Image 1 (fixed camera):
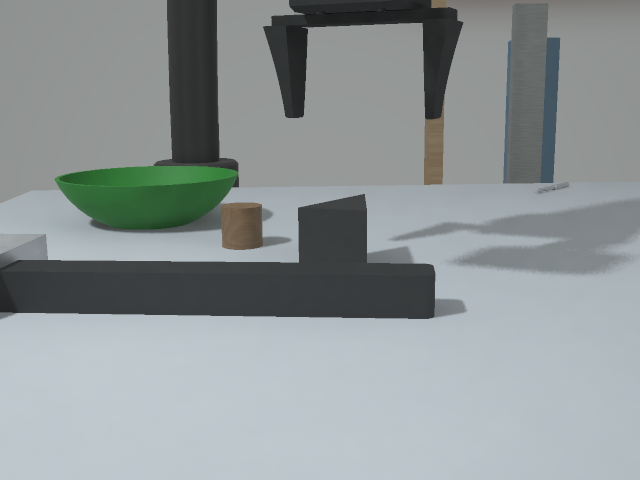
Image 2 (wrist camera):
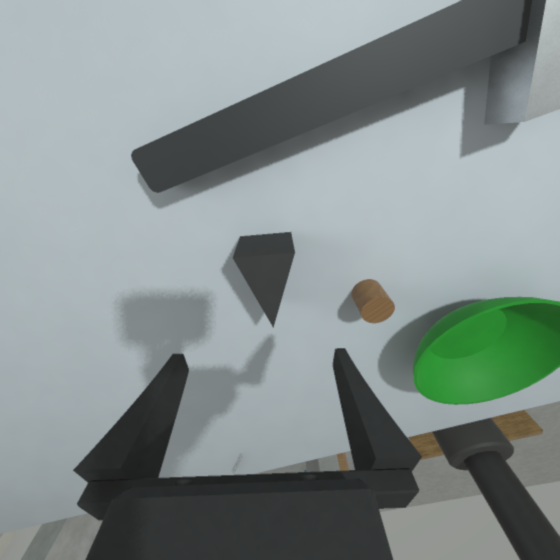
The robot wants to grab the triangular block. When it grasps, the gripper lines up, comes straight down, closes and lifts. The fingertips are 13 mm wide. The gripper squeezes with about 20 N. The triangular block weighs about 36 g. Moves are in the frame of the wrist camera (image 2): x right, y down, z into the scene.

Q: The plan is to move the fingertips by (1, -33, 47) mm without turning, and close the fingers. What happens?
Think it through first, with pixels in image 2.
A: Open fingertips: (214, 292) and (319, 289)
Their height above the table: 24 mm
Way in: clear.
The fingers overlap it by 12 mm from their tips.
Width at the pads: 20 mm
Once gripped, the pads press on it about 20° from head-on.
Weight: about 36 g
Center of mass: (267, 269), 14 mm horizontally from the middle of where it's gripped
The pads can hold that.
Answer: It's held firmly, and lifts cleanly.

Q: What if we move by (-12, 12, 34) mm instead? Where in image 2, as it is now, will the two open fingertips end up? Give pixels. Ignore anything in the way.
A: (189, 360) and (303, 356)

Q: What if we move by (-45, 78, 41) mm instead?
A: (145, 452) and (255, 448)

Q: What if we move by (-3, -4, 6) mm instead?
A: (185, 349) and (325, 345)

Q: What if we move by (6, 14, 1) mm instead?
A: (199, 387) and (344, 382)

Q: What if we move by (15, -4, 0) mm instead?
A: (215, 353) and (362, 348)

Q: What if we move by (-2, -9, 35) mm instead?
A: (204, 329) and (317, 326)

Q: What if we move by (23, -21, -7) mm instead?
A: (228, 322) and (384, 317)
